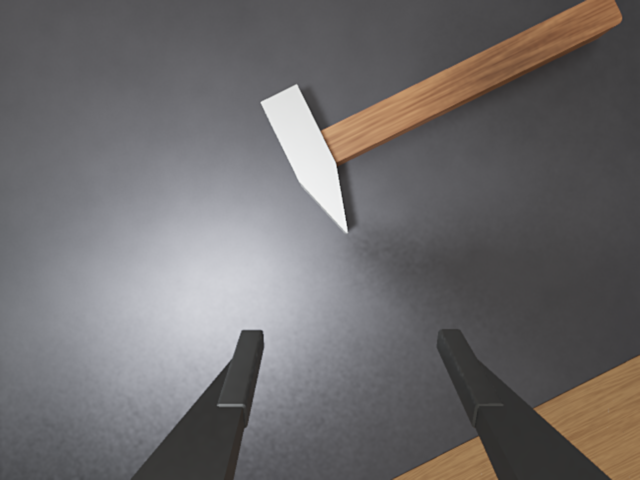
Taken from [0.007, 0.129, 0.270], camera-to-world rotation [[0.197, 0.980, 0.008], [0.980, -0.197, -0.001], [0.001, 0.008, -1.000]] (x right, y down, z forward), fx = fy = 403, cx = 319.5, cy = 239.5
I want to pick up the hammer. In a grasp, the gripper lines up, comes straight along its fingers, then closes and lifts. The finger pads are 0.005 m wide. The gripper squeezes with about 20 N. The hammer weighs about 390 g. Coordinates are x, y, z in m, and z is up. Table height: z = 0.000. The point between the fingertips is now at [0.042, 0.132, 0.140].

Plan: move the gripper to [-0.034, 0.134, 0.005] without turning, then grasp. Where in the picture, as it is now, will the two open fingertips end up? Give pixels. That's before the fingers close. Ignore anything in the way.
[272, 173] and [357, 173]

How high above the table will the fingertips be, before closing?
0.005 m

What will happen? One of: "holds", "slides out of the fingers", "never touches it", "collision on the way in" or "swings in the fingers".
holds

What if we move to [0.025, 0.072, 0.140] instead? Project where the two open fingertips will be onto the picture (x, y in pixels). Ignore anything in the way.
[71, 325] and [243, 325]

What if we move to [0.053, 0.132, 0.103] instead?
[281, 342] and [416, 342]
